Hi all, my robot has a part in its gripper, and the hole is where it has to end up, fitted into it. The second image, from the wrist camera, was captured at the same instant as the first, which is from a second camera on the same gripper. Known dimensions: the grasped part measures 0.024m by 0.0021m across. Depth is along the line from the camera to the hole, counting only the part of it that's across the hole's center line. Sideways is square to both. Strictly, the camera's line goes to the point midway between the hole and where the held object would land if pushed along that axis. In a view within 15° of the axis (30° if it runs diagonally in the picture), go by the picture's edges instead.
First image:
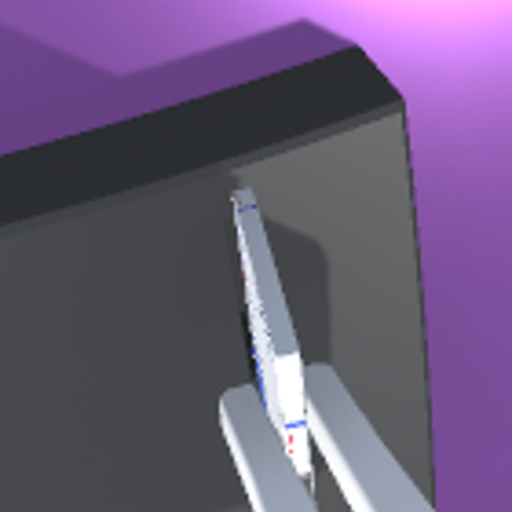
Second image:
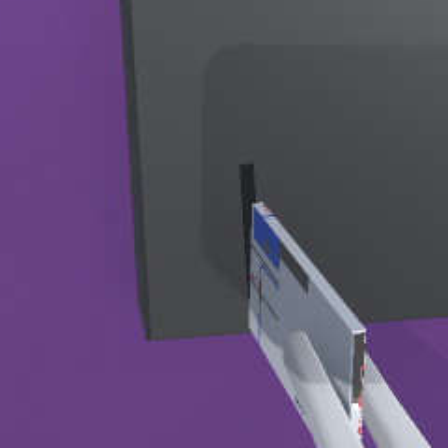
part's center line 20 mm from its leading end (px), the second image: [311, 346]
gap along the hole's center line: 3 mm
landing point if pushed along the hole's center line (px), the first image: [246, 268]
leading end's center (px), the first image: [254, 283]

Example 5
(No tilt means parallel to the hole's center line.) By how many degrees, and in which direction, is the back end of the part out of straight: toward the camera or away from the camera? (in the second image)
11°, away from the camera
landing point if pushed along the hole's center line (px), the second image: [250, 256]
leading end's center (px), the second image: [255, 264]

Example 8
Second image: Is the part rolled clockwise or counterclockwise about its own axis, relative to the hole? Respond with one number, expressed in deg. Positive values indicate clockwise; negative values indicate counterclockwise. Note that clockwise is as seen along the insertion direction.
+2

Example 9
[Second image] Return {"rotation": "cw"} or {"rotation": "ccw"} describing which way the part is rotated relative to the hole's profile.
{"rotation": "cw"}
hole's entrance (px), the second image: [250, 230]
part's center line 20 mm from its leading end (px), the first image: [281, 386]
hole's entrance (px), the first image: [249, 300]
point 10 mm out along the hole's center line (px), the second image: [267, 257]
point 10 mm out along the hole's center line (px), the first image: [276, 354]

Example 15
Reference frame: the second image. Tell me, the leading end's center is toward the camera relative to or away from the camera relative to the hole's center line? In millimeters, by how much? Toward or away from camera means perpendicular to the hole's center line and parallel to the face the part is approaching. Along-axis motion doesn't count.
4 mm away

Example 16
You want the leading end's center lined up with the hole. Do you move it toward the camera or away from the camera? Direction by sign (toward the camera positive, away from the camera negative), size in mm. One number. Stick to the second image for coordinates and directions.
+4

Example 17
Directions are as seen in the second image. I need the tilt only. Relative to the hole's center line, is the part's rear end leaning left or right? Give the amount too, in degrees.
4° right

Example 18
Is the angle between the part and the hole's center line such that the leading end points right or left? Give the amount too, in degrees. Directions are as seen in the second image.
4° left
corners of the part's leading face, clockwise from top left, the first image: [231, 191], [251, 187], [275, 368], [256, 371]

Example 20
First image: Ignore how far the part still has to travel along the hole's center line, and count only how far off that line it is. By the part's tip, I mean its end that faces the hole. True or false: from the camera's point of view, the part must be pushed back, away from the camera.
True

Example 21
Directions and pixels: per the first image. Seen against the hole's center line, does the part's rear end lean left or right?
left

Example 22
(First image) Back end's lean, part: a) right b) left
b
